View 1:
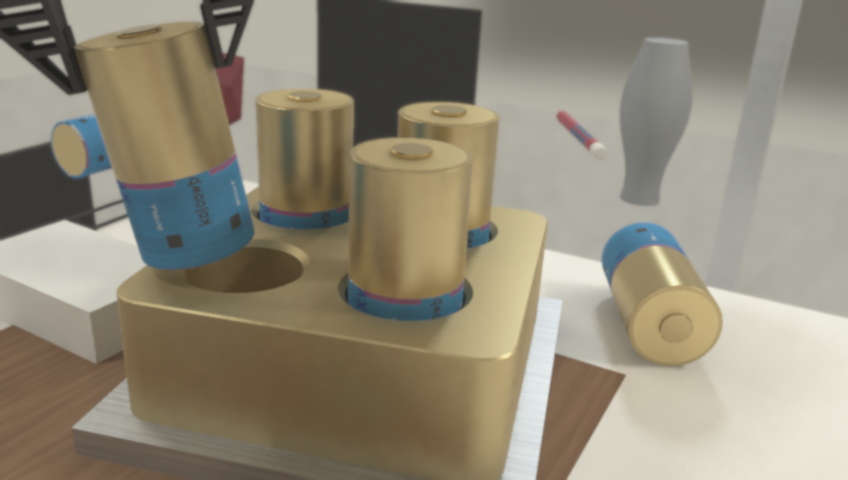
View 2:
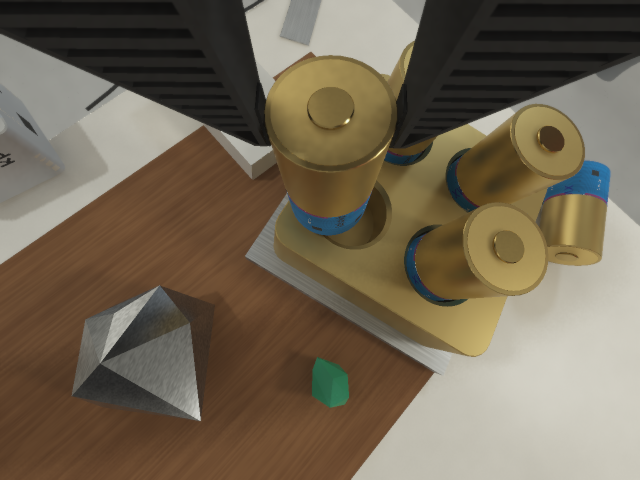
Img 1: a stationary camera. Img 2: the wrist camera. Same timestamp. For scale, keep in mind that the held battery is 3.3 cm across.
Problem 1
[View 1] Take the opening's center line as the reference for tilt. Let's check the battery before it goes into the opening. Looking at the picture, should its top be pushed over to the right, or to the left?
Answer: Right

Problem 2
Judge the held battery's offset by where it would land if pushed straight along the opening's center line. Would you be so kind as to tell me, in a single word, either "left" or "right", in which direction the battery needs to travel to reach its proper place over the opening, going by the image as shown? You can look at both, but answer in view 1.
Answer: right

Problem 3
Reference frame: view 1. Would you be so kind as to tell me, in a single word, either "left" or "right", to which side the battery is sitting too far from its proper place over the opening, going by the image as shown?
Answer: left

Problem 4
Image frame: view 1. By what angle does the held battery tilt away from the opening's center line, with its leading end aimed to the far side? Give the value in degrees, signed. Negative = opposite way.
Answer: 0
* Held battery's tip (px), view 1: [199, 243]
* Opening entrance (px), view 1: [244, 263]
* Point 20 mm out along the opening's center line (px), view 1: [241, 201]
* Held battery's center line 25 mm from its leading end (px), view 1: [176, 164]
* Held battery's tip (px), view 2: [328, 199]
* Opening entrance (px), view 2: [352, 208]
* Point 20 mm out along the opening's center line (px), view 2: [365, 192]
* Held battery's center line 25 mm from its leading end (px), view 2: [329, 174]
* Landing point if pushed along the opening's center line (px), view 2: [325, 204]
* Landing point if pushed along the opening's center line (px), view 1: [200, 265]
